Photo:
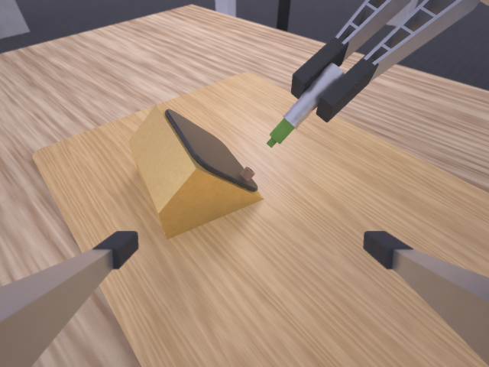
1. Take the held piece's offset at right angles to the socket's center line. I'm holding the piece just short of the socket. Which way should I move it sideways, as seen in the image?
Right.
